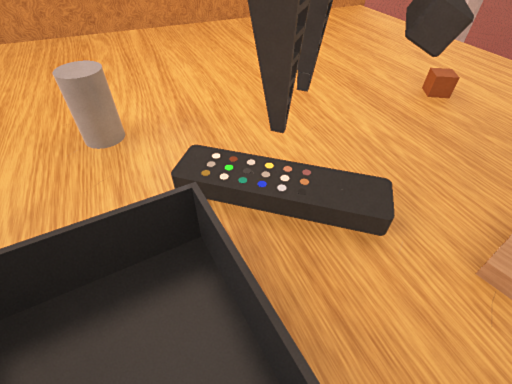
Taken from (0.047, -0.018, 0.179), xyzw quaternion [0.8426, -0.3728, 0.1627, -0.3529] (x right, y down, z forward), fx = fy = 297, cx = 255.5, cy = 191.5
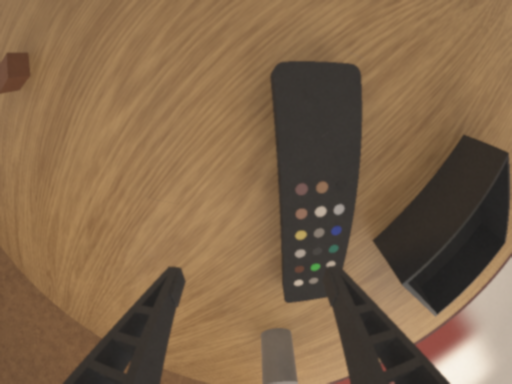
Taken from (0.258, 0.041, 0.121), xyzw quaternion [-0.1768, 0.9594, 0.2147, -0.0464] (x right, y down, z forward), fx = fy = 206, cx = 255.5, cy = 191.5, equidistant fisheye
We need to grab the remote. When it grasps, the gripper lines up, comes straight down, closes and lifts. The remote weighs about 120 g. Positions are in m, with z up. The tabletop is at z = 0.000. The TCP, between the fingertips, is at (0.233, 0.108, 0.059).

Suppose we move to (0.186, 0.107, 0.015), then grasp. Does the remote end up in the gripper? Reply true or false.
true

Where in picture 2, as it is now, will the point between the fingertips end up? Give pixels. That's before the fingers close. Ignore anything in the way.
(317, 241)

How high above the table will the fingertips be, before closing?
0.015 m
